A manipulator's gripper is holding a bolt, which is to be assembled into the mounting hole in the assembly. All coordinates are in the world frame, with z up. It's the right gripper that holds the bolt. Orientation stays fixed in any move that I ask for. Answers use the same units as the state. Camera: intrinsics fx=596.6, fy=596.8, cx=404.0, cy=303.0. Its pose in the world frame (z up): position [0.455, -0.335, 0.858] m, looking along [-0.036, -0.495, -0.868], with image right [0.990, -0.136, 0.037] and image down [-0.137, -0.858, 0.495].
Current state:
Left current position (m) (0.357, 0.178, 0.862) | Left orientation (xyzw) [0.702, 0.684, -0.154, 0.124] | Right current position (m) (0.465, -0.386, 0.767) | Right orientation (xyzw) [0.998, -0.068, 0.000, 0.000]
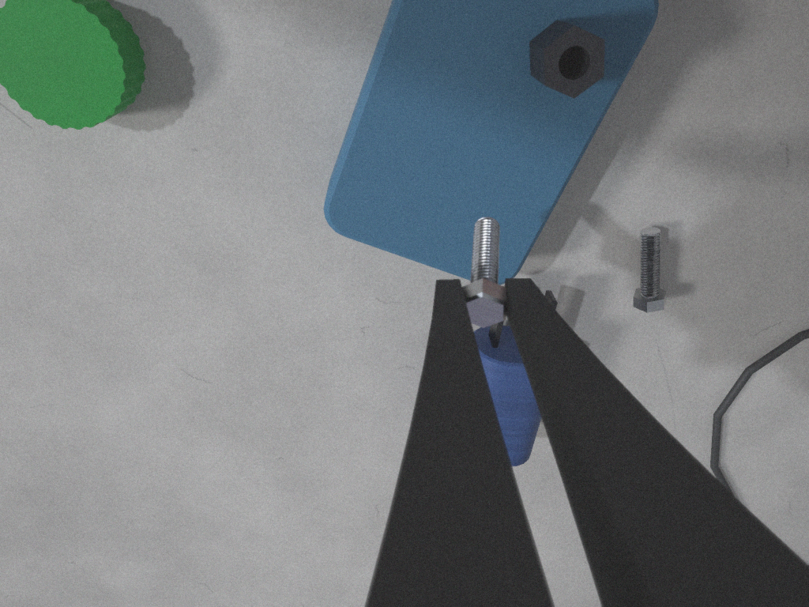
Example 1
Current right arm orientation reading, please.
[0.998, -0.068, 0.000, 0.000]
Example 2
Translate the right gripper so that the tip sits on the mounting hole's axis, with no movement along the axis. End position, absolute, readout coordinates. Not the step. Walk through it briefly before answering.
Now at (0.465, -0.386, 0.767)
Move by (0.019, 0.026, 0.000)
x: 0.465 + 0.019 = 0.484
y: -0.386 + 0.026 = -0.360
z: 0.767 + 0.000 = 0.767
Final answer: (0.484, -0.360, 0.767)
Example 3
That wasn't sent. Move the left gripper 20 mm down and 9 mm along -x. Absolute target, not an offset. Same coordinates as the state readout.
(0.348, 0.178, 0.842)
